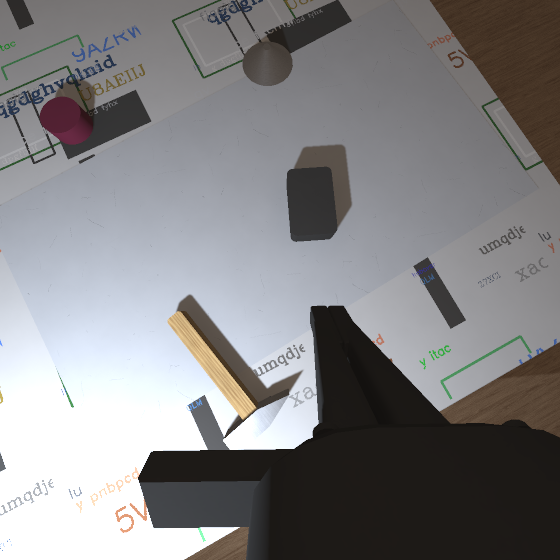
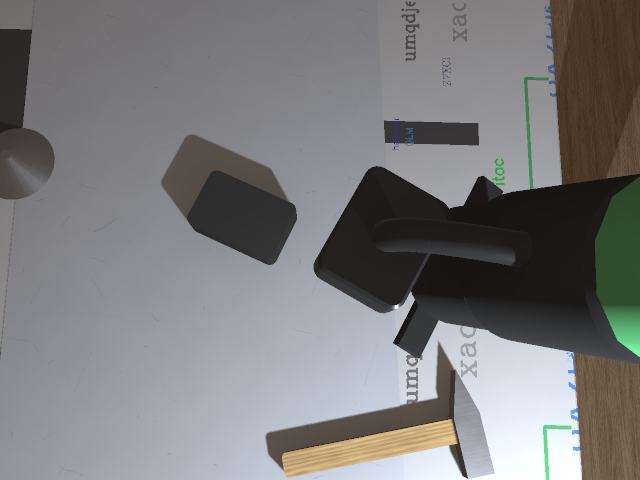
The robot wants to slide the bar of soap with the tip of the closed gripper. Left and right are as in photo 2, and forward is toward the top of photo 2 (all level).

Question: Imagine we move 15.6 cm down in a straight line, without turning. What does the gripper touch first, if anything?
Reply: Nothing
